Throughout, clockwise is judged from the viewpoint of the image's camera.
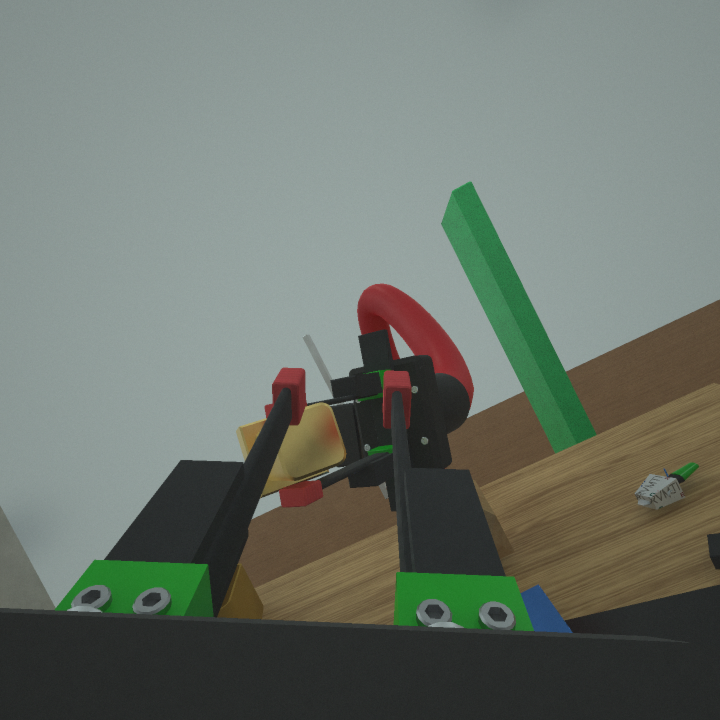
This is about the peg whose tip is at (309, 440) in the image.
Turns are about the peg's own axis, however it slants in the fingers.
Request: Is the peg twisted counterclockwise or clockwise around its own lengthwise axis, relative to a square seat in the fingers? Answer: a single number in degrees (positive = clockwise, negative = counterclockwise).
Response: -6
